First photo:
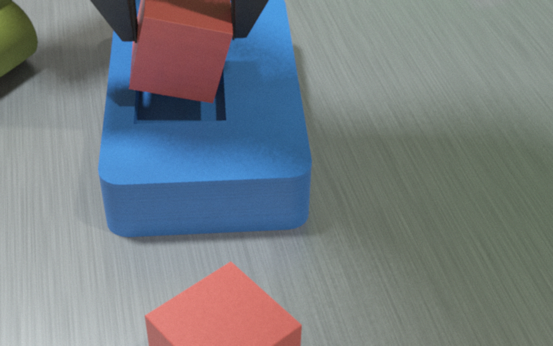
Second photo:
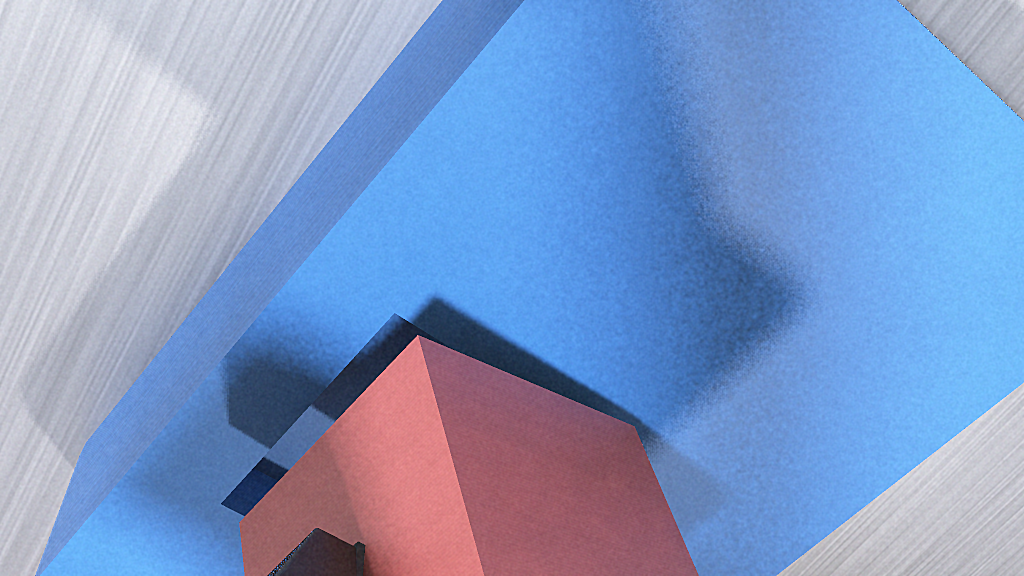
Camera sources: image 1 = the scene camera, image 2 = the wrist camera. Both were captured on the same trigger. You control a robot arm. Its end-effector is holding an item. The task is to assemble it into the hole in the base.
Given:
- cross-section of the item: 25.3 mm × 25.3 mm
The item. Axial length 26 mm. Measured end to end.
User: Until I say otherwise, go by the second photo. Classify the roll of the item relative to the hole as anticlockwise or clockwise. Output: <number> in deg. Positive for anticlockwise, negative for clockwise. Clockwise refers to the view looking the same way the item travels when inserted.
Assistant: 0
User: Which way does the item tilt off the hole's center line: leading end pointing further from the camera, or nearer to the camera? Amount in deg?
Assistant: 10 deg nearer
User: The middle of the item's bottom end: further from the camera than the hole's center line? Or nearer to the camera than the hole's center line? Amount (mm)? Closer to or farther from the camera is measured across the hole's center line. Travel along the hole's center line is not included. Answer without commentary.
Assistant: 6 mm nearer
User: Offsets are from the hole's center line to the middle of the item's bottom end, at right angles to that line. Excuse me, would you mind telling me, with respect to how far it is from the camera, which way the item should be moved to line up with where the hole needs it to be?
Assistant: Farther from the camera
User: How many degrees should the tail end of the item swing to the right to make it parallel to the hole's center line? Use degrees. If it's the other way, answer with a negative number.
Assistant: -11
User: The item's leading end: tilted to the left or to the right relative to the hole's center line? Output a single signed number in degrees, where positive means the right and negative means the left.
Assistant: -11
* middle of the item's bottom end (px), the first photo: [171, 71]
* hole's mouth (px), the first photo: [180, 94]
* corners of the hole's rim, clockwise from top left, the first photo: [137, 70], [223, 67], [226, 120], [133, 123]
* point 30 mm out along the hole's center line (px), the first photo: [174, 9]
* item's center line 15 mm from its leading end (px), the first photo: [181, 31]
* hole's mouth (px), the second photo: [424, 481]
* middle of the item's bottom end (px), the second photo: [441, 471]
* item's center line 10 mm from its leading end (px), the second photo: [466, 566]
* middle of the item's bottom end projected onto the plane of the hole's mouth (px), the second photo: [440, 434]
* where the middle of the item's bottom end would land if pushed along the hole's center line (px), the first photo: [172, 84]
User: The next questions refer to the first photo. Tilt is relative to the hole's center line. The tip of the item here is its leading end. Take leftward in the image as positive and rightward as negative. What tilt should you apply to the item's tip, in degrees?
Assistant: -15°
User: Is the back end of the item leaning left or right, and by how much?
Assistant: Right, 15°
